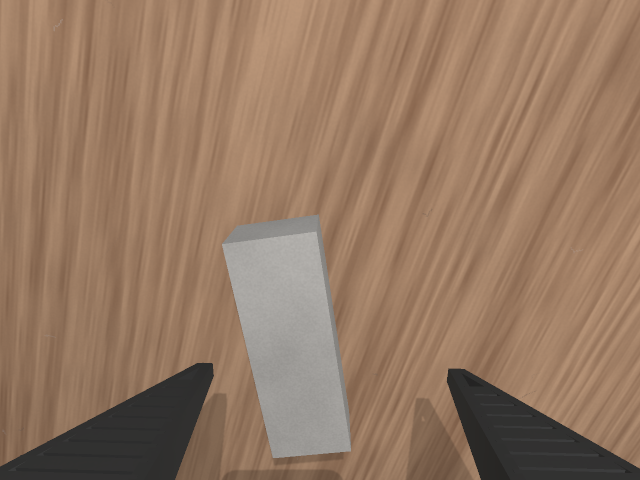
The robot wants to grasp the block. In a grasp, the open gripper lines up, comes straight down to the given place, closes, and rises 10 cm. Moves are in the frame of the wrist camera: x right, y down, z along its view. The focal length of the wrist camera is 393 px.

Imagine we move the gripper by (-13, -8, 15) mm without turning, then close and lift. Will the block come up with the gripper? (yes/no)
yes

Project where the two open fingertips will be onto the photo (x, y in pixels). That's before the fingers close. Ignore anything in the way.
(186, 332) and (393, 336)

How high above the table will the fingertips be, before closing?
13 mm
